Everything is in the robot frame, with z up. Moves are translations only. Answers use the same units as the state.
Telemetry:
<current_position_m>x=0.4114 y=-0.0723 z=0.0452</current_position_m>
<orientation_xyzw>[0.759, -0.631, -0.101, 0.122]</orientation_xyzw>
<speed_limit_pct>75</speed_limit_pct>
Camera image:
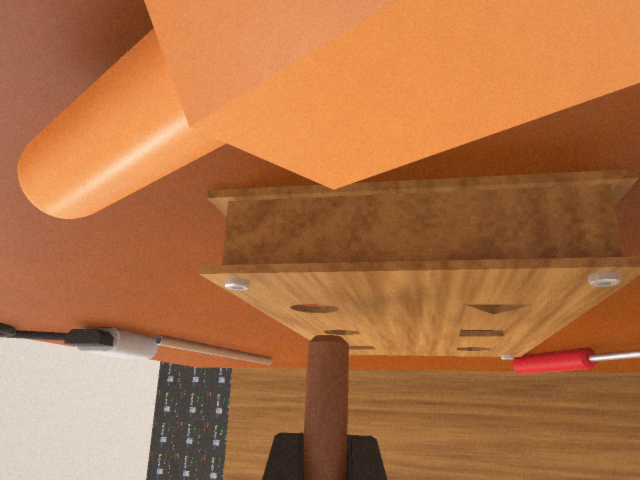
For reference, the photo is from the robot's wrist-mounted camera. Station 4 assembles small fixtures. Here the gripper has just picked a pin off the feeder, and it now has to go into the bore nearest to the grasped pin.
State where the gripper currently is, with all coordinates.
x=0.4114 y=-0.0723 z=0.0452
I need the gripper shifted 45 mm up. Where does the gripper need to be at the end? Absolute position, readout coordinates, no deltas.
x=0.4114 y=-0.0723 z=0.0902
